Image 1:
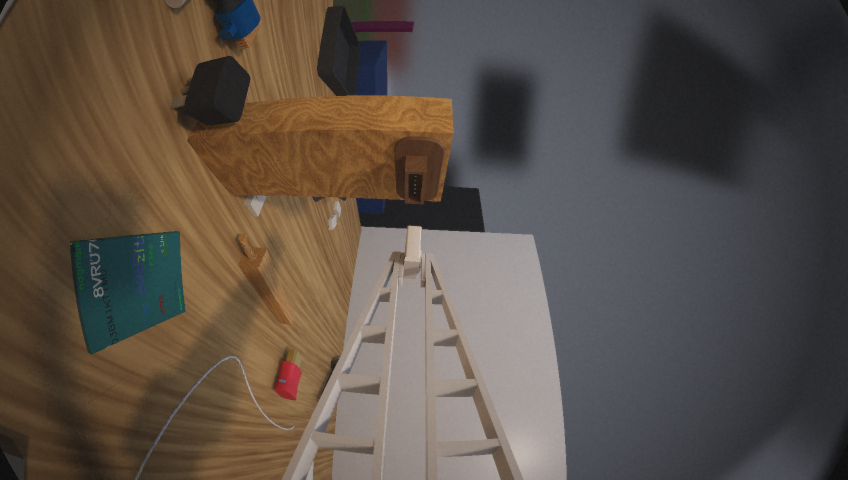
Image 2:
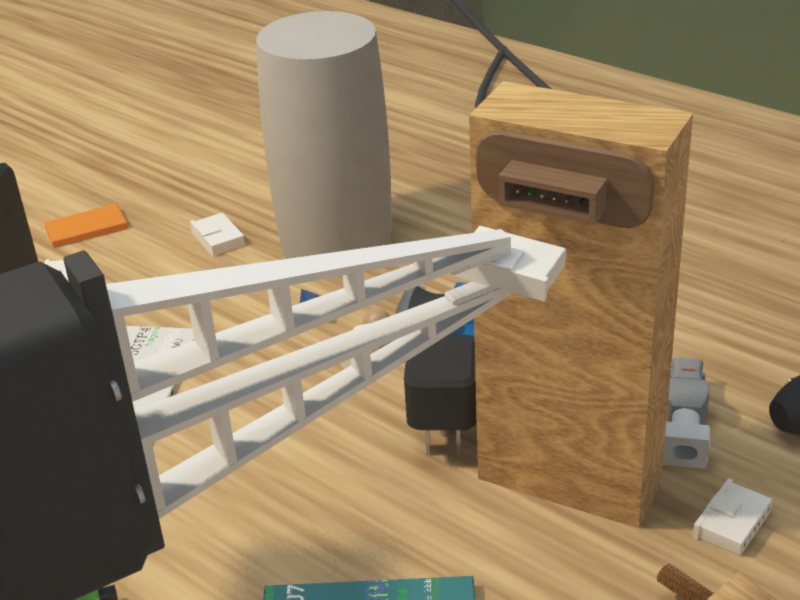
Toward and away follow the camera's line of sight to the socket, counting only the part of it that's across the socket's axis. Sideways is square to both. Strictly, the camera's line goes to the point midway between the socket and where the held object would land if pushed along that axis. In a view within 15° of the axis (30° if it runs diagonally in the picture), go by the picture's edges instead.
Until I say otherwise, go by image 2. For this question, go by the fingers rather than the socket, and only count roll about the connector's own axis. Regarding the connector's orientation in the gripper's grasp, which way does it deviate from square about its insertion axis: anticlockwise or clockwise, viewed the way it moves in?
Clockwise
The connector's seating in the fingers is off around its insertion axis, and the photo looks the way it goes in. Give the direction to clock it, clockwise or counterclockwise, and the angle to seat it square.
counterclockwise, 3.0°
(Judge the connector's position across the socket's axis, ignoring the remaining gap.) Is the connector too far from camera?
No
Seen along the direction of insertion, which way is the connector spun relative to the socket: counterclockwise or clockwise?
It's spun clockwise.
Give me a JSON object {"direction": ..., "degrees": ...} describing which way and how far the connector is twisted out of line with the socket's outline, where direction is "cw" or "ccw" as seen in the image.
{"direction": "cw", "degrees": 3.0}
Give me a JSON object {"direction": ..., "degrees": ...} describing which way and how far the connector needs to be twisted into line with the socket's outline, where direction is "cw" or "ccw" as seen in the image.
{"direction": "ccw", "degrees": 3.0}
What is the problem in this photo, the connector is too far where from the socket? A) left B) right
B
